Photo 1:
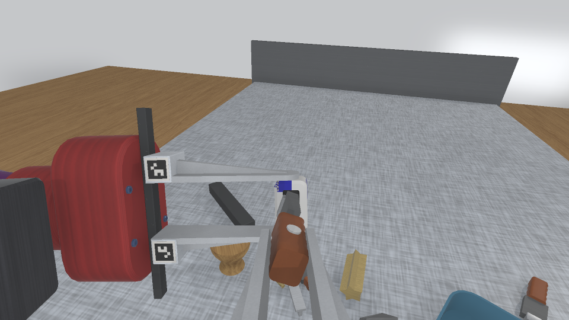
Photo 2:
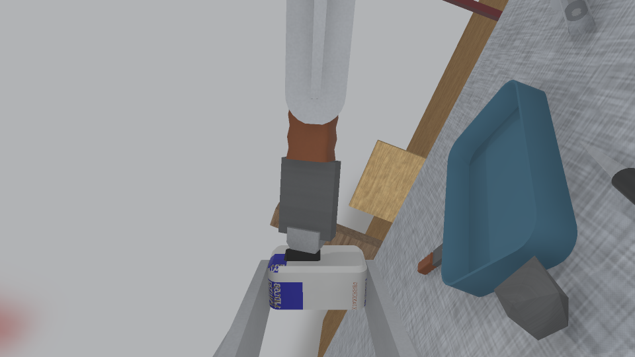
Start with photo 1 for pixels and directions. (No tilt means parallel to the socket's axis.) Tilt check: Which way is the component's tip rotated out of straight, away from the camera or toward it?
The tip is rotated 2° toward the camera.
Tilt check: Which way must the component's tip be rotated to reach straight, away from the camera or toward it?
The tip must be rotated 2° away from the camera.
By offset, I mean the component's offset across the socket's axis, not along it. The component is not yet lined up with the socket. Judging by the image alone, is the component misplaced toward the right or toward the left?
Toward the left
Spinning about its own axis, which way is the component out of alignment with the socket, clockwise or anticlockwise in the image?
It's out clockwise.
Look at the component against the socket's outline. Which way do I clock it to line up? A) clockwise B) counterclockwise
B
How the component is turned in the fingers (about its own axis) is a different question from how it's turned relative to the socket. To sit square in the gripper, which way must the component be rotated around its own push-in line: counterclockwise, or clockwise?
It must be rotated counterclockwise, by 20 degrees.
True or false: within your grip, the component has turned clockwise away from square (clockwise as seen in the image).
True
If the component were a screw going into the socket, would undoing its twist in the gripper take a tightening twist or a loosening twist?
It would take a loosening twist of 20 degrees.
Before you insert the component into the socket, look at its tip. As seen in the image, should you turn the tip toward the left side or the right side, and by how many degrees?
The right side, 5 degrees
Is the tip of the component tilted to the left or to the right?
The tip is tilted to the left.
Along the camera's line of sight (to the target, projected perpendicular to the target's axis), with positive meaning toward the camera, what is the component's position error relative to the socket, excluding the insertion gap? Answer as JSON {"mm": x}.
{"mm": -2.0}
